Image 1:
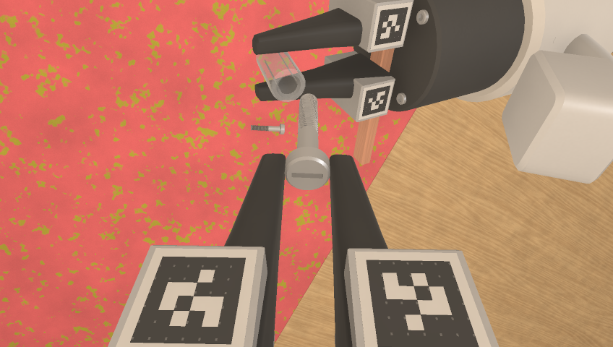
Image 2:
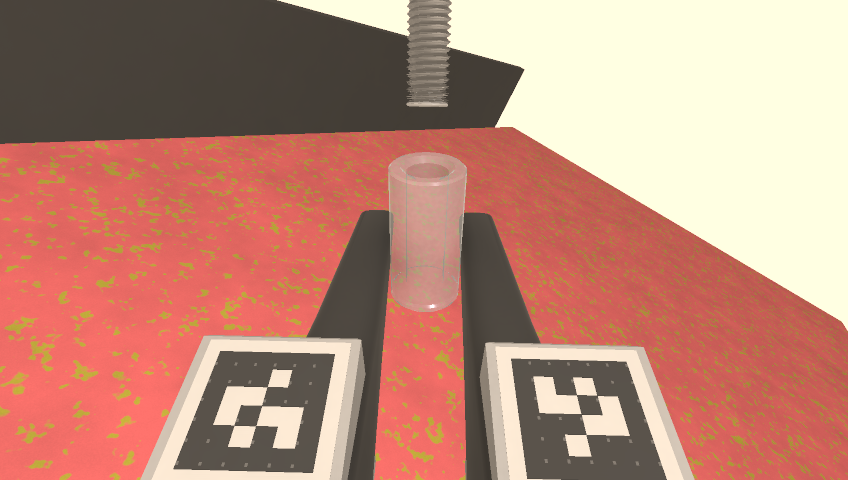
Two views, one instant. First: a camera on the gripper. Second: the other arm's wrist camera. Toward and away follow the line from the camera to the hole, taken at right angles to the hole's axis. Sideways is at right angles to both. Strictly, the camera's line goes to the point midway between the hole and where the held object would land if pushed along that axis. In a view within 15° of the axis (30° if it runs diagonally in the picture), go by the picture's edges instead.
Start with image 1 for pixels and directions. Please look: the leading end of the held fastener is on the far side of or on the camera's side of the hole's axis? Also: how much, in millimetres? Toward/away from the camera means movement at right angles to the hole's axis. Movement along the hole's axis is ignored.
Far side, 2.0 mm

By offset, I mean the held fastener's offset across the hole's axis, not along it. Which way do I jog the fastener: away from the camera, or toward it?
toward
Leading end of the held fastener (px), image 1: (308, 101)
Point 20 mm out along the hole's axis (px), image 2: (431, 29)
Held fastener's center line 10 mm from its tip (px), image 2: (429, 28)
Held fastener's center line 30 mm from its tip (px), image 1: (307, 160)

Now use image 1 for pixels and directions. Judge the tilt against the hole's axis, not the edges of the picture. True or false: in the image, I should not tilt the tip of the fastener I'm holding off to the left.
False
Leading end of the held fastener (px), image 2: (427, 106)
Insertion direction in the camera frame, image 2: [-0.02, 0.84, 0.54]
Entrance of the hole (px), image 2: (427, 166)
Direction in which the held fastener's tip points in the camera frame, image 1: [0.01, -0.67, 0.74]
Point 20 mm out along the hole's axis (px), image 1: (306, 117)
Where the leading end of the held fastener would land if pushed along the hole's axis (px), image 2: (425, 176)
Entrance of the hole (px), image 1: (288, 86)
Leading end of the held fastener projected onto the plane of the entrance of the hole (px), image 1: (299, 86)

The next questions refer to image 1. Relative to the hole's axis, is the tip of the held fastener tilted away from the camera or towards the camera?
Away
